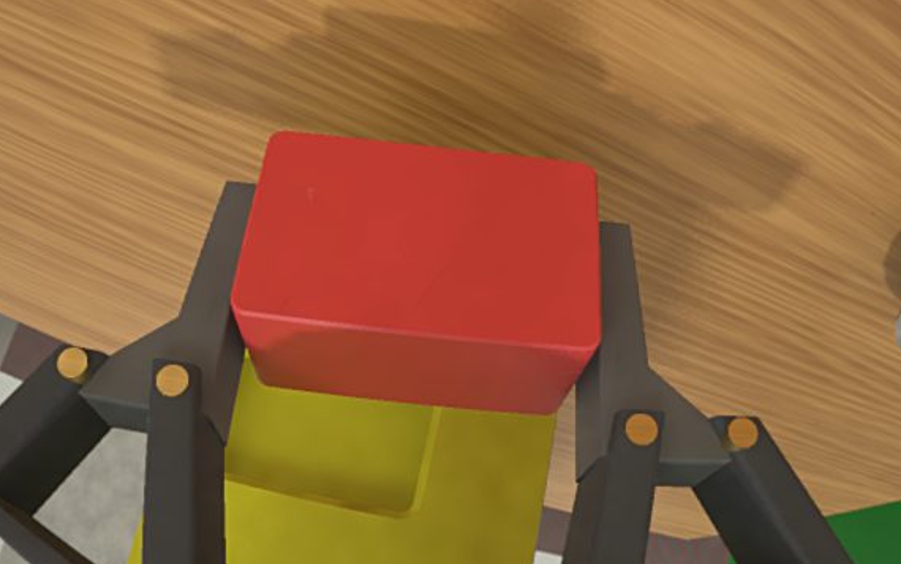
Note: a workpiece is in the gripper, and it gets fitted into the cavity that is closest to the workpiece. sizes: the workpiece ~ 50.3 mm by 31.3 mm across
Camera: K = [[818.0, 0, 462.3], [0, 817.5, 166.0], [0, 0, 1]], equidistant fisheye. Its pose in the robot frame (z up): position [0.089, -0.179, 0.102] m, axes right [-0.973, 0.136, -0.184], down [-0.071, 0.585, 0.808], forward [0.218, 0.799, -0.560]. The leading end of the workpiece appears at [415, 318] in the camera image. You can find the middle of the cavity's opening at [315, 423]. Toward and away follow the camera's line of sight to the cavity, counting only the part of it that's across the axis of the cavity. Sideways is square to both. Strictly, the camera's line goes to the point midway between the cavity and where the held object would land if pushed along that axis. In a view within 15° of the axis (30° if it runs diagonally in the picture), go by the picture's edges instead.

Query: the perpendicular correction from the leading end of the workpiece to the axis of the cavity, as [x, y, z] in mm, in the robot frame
[26.0, -2.7, 8.4]
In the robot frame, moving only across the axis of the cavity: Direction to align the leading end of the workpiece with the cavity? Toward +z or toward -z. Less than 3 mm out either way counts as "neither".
+z
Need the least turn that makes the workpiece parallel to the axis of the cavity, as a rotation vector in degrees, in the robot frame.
[-2, 0, 7]
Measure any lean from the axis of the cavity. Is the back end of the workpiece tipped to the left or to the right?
right
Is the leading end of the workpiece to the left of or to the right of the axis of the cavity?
right
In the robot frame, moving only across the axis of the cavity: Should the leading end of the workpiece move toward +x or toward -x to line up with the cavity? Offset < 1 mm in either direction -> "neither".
+x
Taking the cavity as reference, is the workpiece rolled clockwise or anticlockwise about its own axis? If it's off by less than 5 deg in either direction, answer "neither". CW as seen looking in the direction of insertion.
anticlockwise
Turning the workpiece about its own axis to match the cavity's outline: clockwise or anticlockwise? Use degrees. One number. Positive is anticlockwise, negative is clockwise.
-7
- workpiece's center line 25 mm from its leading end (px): [423, 245]
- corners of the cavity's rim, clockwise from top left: [234, 341], [438, 380], [410, 512], [195, 463]
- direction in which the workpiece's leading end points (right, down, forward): [-0.09, 0.58, 0.81]
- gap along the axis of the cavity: 51.2 mm
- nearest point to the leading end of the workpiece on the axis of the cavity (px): [258, 335]
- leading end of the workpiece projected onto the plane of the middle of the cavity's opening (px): [435, 410]
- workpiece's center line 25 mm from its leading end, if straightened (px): [401, 246]
